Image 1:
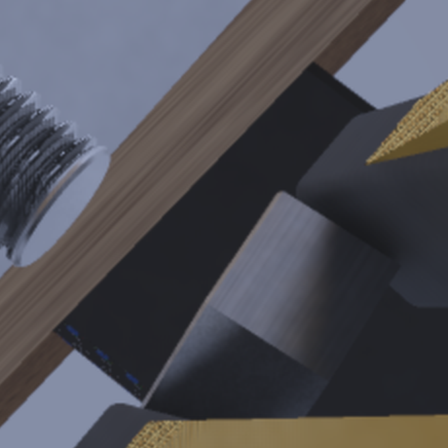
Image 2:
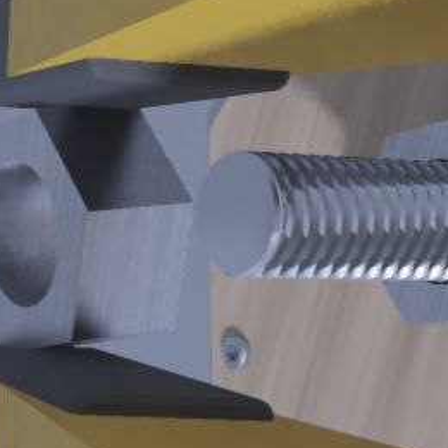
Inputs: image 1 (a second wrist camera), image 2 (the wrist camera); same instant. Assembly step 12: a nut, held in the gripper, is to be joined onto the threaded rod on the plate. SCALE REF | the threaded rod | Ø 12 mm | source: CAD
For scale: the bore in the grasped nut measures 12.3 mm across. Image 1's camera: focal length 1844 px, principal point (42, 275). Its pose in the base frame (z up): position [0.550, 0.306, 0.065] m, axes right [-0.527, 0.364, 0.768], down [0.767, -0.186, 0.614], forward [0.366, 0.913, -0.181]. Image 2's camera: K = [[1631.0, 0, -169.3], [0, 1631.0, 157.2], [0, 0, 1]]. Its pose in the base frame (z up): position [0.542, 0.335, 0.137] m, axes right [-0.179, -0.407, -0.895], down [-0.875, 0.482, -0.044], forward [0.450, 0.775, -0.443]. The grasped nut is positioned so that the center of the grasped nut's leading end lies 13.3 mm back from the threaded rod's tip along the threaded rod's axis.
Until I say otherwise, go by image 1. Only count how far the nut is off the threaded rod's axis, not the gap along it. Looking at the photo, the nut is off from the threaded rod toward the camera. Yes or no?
Yes
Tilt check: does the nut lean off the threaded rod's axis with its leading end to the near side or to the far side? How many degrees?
Near side, 4°
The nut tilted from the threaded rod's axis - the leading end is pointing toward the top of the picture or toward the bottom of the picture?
Down
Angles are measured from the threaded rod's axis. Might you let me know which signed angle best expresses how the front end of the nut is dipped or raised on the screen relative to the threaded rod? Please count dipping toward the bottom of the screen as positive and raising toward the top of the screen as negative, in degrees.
+6°
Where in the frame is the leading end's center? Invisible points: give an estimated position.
(211, 300)
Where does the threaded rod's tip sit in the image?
(65, 210)
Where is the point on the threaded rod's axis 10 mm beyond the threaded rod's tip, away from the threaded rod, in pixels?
(166, 290)
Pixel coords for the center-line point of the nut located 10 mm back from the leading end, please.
(324, 373)
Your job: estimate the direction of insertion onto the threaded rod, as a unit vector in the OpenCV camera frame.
[-0.77, -0.61, 0.18]
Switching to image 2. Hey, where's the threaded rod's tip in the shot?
(233, 214)
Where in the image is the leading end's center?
(121, 224)
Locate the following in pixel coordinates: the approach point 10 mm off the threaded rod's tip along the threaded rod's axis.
(144, 210)
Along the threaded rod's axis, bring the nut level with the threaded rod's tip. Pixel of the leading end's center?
(242, 228)
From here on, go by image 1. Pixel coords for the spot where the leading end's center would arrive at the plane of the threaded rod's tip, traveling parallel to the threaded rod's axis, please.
(75, 194)
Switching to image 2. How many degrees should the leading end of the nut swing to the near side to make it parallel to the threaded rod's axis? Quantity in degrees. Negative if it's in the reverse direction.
-3
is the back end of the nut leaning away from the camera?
yes
